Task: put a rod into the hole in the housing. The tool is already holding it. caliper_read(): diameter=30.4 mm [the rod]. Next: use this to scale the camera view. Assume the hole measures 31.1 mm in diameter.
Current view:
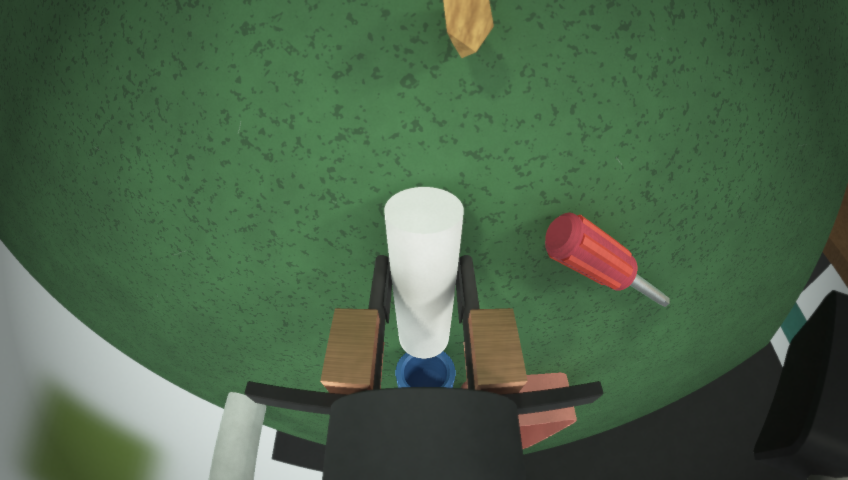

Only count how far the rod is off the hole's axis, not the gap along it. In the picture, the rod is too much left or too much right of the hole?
Too much left
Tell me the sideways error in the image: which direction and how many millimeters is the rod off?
Left, 1.1 mm
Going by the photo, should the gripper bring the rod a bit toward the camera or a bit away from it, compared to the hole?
A bit toward the camera, 5.3 mm.
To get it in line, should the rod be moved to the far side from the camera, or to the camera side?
To the camera side, 5.3 mm.
